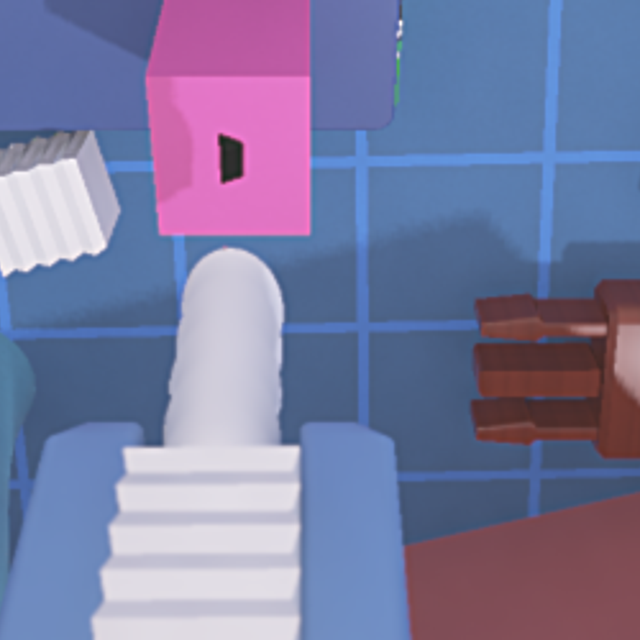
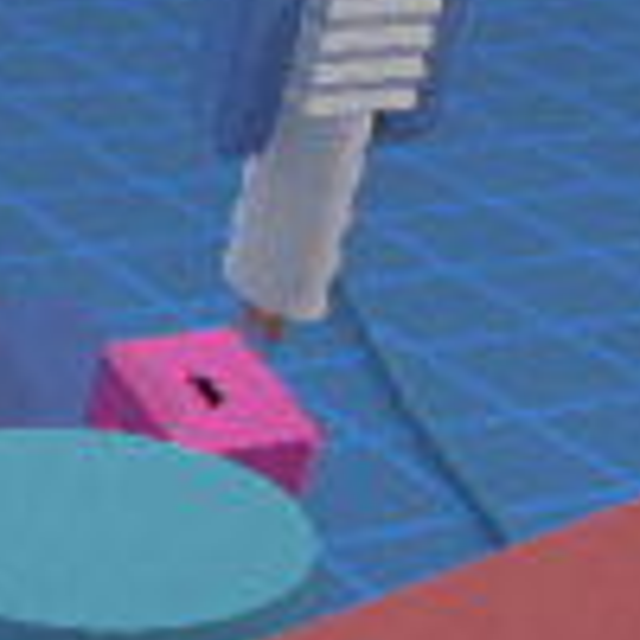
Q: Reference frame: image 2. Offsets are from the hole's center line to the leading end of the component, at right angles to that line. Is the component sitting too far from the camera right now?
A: No

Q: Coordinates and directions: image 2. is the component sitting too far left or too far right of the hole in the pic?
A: too far right

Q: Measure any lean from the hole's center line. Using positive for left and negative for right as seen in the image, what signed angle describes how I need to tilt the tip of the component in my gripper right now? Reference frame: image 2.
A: 2°

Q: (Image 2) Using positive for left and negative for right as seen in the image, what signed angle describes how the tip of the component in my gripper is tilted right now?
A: -2°

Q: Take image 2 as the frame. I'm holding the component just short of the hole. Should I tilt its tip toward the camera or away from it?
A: Away from the camera.

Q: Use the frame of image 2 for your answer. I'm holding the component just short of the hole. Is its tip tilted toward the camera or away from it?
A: Toward the camera.

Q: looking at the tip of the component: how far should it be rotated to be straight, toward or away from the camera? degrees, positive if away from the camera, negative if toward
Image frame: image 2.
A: +4°
